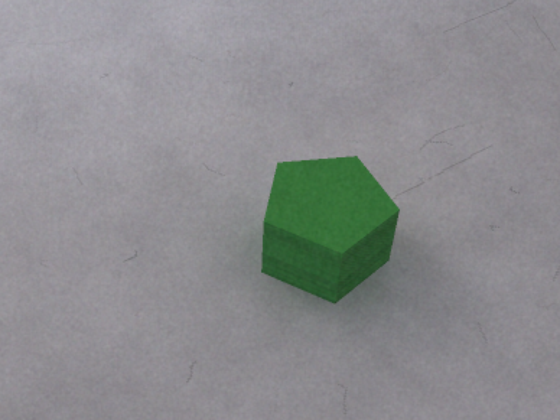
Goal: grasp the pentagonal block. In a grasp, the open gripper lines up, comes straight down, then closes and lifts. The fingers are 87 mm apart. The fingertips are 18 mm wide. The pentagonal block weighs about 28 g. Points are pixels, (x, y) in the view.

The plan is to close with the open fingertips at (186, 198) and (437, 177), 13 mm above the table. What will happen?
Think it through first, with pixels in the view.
Way in: clear.
The fingers overlap it by 12 mm from their tips.
Width at the pads: 31 mm
Once gripped, the pads press on it about 20° from head-on.
Weight: about 28 g
Center of mass: (324, 225), 15 mm horizontally from the middle of where it's gripped
The pads can hold that.
Answer: It's held firmly, and lifts cleanly.
